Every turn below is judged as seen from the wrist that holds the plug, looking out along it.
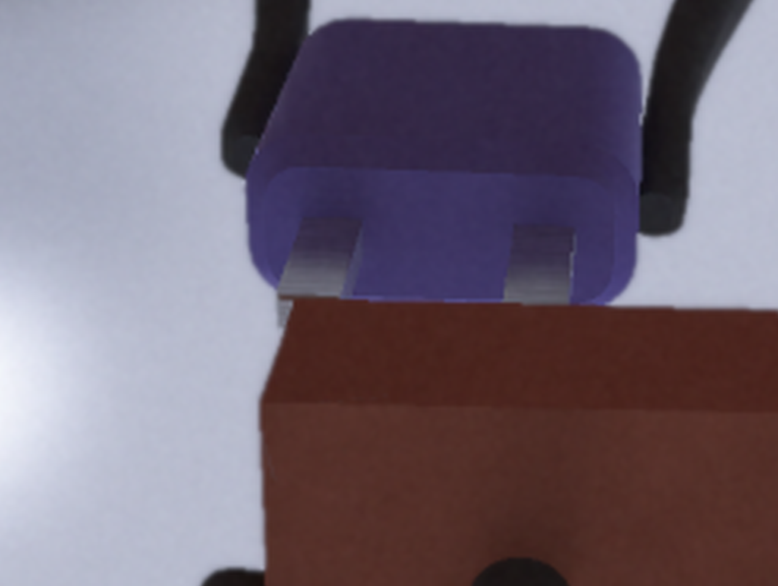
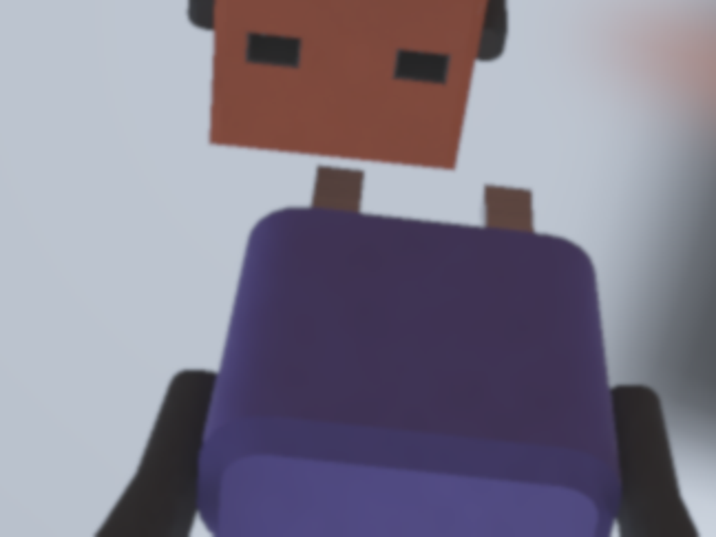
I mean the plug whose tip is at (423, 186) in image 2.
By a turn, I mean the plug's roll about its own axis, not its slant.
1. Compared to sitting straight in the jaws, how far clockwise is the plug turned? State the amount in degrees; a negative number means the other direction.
6
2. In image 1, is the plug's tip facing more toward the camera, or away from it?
toward
